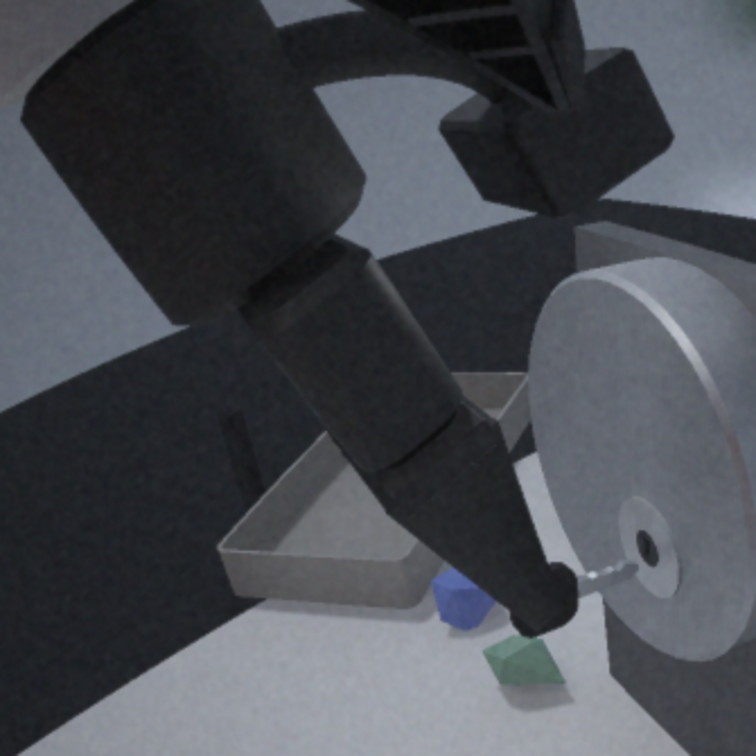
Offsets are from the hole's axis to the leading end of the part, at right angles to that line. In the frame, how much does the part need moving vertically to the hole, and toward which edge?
3.3 mm, toward the top edge
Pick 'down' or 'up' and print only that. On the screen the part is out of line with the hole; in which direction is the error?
down
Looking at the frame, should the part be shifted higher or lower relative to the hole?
Higher
